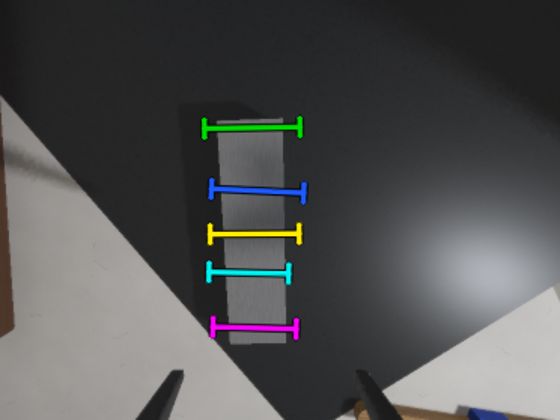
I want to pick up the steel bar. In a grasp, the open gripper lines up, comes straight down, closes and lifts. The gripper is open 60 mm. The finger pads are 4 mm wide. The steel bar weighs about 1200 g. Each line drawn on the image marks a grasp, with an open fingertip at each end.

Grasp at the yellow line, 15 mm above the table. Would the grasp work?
Yes.
